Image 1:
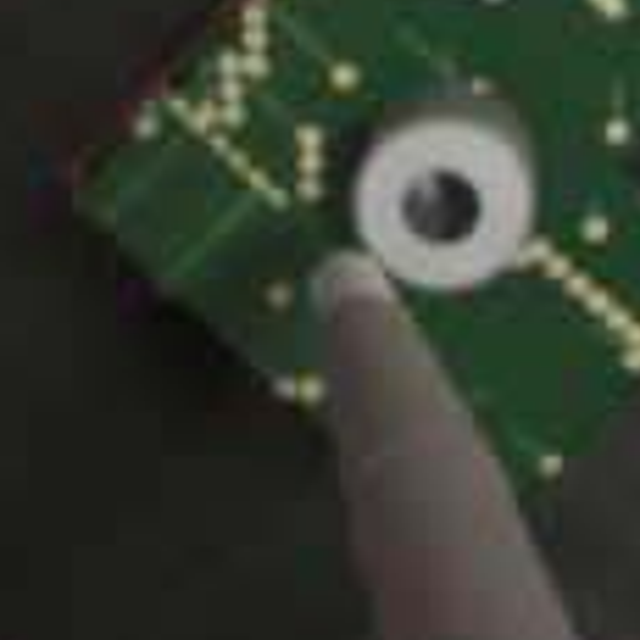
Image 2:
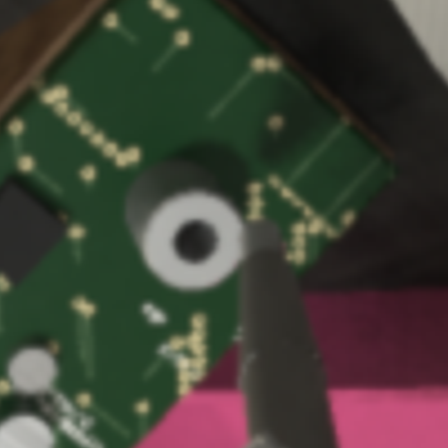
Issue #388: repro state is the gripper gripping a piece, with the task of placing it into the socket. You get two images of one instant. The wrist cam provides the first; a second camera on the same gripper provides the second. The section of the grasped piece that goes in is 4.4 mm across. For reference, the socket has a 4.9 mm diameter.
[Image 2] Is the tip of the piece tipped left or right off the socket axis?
Right

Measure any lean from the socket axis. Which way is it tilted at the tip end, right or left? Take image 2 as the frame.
right

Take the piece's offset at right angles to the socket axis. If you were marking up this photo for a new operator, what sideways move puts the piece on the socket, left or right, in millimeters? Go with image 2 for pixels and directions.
Left, 4.8 mm

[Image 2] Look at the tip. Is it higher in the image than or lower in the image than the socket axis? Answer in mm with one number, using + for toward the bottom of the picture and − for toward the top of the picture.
-3.2

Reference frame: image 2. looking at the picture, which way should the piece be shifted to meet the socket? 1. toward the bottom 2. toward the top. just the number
1
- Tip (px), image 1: (349, 286)
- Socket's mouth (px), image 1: (441, 208)
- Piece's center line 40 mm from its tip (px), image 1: (440, 543)
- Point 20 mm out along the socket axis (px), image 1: (423, 300)
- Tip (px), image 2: (260, 237)
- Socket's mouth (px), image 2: (195, 241)
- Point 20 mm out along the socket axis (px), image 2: (238, 311)
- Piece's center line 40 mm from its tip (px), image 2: (286, 399)
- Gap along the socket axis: 7.8 mm
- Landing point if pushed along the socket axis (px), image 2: (242, 213)
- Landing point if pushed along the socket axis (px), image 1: (360, 251)
